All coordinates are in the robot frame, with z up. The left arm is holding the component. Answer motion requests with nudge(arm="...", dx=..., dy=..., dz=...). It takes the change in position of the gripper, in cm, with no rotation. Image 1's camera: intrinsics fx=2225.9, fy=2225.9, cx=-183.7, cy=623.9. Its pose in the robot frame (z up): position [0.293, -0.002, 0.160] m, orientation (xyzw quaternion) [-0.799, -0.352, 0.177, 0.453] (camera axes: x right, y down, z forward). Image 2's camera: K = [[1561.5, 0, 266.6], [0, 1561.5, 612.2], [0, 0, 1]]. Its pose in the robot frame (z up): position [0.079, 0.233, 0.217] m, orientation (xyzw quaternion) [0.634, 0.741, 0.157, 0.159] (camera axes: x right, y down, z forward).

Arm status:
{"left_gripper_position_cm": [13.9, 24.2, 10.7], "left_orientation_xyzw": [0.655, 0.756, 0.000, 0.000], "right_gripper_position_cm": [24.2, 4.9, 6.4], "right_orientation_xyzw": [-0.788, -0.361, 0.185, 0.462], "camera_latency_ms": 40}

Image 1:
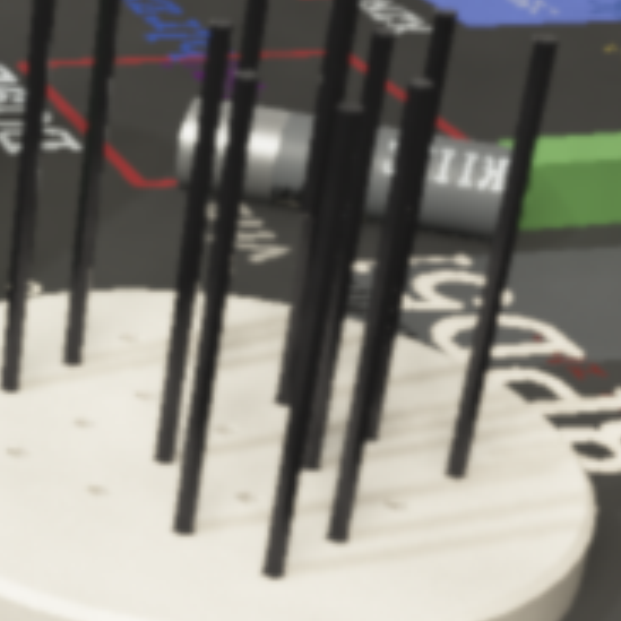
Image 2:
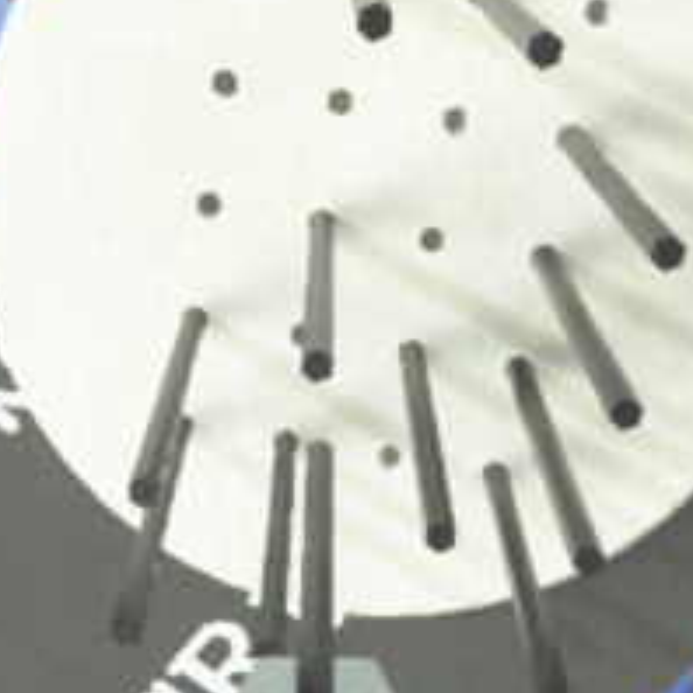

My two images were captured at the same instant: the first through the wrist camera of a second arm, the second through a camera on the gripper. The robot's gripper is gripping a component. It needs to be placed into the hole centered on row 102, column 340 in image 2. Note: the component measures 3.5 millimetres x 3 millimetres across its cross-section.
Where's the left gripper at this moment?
[13.9, 24.2, 10.7]
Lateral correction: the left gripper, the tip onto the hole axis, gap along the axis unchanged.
nudge(arm="left", dx=-3.2, dy=-0.3, dz=0.0)
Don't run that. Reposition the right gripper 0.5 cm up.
nudge(arm="right", dx=0.0, dy=0.0, dz=0.5)
